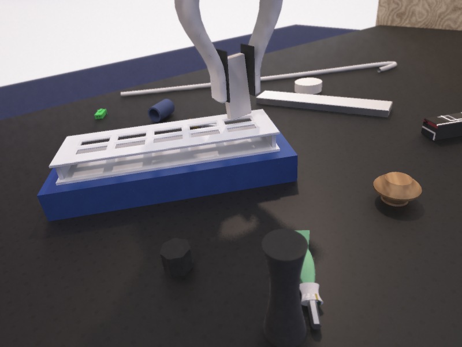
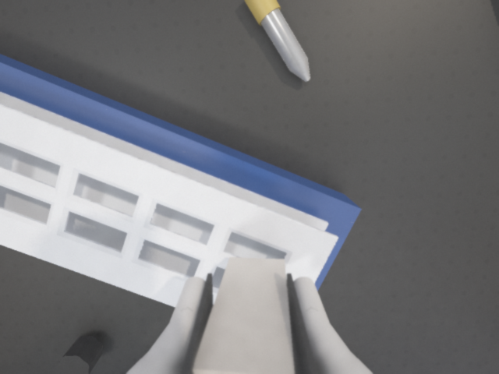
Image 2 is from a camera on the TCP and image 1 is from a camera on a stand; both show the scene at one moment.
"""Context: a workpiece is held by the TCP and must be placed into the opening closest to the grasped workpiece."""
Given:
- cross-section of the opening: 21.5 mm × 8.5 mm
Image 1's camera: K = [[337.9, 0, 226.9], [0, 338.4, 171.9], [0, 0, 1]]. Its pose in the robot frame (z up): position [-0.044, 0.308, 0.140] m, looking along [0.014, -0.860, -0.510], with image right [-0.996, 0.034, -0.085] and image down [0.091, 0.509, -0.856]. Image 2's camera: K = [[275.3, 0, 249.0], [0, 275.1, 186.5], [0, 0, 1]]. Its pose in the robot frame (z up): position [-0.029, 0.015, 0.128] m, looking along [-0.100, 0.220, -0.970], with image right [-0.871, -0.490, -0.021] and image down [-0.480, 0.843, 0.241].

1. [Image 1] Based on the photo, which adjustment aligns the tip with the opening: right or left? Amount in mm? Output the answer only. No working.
Left, 1.8 mm
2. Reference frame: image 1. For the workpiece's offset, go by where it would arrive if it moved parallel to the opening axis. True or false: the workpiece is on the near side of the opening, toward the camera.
True
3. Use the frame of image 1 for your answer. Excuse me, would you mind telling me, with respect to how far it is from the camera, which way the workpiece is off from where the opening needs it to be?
Too near the camera
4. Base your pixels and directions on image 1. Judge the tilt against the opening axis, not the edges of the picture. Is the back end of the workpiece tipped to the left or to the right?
left
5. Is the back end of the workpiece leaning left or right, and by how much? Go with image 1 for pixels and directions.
Left, 4°
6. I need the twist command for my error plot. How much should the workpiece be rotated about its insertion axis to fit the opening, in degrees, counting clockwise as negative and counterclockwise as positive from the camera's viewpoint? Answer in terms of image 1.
-22°
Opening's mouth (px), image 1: [237, 120]
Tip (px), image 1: [239, 116]
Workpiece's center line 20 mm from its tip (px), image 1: [236, 91]
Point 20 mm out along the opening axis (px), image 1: [236, 95]
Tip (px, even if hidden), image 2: [256, 265]
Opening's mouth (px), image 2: [255, 253]
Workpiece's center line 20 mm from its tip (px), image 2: [252, 300]
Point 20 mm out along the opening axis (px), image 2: [254, 286]
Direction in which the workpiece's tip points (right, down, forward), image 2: [0.08, -0.21, 0.97]
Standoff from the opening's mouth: 3.8 mm
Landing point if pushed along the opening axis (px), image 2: [256, 259]
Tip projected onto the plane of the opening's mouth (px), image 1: [240, 120]
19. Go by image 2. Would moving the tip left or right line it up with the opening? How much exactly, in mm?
Left, 0.6 mm
